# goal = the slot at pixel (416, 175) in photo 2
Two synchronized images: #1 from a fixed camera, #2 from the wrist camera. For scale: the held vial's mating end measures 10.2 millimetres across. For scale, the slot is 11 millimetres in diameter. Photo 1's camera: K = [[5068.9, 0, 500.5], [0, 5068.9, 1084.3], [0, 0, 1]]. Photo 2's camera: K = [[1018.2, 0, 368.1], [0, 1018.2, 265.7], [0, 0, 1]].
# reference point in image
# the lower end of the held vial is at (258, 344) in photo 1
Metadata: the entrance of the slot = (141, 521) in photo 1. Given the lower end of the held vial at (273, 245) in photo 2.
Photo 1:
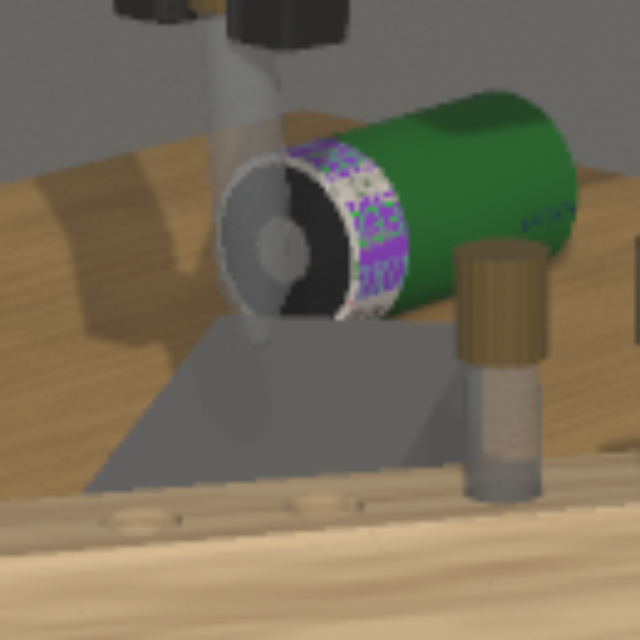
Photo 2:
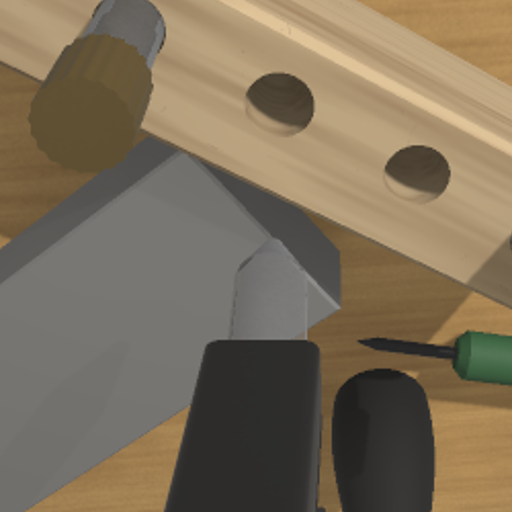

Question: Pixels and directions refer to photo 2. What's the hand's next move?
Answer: Swing the held vial's back end 3 degrees towards the camera, pivoting on its tip. Shift the held vial 22.4 mm right. Then push it straight in.
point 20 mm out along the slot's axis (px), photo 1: (136, 377)
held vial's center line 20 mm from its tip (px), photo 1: (249, 199)
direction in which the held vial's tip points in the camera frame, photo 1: [0.04, 0.92, 0.38]
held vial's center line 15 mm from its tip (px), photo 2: (269, 308)
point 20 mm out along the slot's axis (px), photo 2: (426, 239)
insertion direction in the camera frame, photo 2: [-0.03, -0.54, 0.84]
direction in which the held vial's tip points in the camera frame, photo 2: [-0.04, -0.58, 0.81]
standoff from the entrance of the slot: 19.9 mm
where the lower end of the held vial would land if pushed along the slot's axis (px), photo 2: (279, 181)
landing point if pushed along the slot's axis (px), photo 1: (262, 485)
